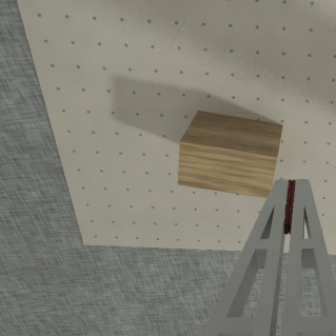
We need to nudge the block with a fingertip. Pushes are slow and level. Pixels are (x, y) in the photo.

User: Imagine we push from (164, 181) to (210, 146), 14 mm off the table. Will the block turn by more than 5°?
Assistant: Yes.
